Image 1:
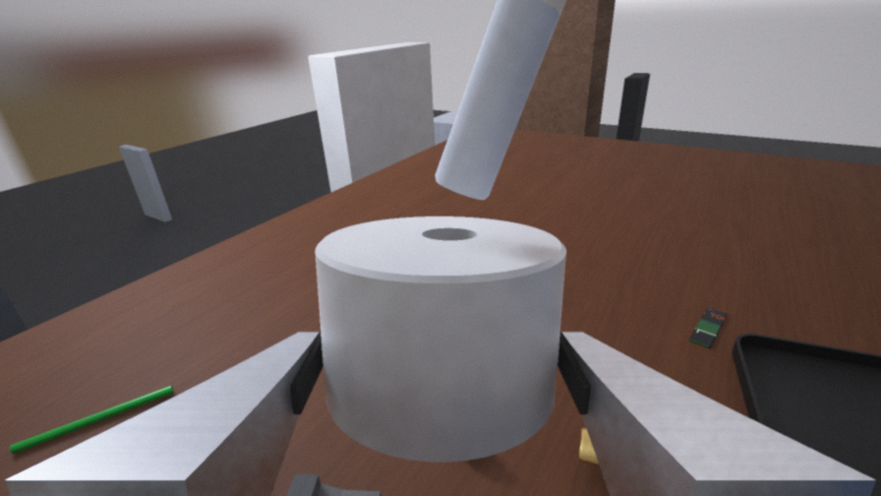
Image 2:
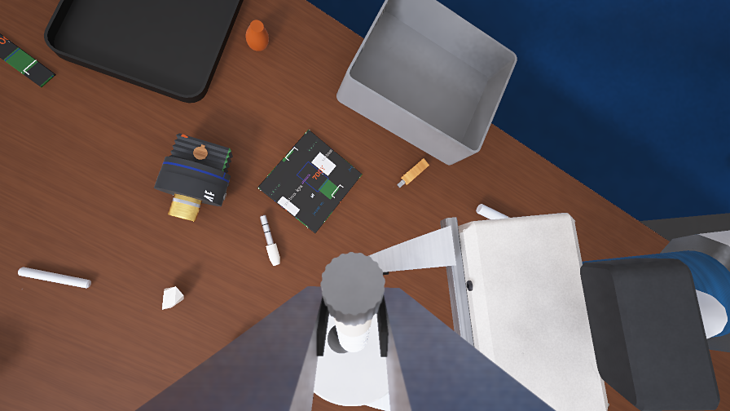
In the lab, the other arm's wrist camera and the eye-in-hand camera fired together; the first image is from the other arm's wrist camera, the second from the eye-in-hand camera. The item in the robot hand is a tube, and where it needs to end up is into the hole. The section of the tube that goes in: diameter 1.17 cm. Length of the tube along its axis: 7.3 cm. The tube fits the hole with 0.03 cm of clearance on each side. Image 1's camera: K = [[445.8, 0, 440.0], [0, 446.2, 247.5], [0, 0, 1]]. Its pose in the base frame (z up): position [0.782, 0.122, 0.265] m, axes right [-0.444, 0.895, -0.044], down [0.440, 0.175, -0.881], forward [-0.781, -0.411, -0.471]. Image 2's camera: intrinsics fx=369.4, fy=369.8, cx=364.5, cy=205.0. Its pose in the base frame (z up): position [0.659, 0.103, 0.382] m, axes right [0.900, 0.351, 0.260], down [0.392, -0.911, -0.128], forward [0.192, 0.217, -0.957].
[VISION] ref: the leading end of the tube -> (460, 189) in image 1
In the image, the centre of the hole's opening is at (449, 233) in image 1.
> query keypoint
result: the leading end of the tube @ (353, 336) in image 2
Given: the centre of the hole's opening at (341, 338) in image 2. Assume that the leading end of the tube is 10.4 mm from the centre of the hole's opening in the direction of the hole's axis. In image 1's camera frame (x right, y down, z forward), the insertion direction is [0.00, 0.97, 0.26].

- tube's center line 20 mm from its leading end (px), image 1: (497, 92)
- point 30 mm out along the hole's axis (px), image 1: (450, 90)
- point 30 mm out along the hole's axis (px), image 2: (338, 355)
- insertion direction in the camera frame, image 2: [-0.03, 0.16, 0.99]
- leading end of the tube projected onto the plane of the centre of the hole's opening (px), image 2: (353, 332)
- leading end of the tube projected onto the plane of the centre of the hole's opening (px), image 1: (459, 239)
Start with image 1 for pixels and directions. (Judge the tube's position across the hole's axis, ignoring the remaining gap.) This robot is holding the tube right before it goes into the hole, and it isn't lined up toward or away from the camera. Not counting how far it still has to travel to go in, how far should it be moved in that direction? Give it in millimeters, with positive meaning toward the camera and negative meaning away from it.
-5 mm
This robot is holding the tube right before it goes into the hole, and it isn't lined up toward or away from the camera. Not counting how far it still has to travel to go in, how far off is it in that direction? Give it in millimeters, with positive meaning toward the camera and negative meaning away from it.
+5 mm
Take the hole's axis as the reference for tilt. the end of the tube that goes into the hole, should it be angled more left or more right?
right
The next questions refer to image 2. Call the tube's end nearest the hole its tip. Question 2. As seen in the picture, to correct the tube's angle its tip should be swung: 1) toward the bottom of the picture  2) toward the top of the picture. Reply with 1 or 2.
2
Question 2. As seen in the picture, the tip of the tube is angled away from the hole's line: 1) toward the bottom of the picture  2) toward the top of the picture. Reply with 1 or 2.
1
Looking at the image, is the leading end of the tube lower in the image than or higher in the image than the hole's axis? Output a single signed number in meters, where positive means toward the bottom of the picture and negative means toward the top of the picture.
-0.003
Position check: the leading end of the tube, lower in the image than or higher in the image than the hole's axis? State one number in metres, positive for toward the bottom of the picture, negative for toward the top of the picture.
-0.003
